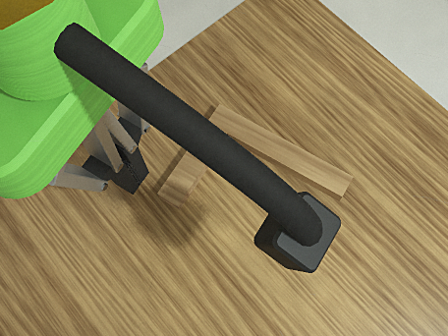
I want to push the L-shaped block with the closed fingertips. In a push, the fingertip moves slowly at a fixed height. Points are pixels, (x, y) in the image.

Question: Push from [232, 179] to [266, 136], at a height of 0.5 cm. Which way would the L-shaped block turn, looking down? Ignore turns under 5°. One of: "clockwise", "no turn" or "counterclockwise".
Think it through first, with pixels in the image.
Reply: In the image, it goes mostly up.
The center of mass is at [247, 156].
The push's line passes through the center of mass.
Pushing up, through the center of mass, slides it with almost no turn.
Answer: no turn
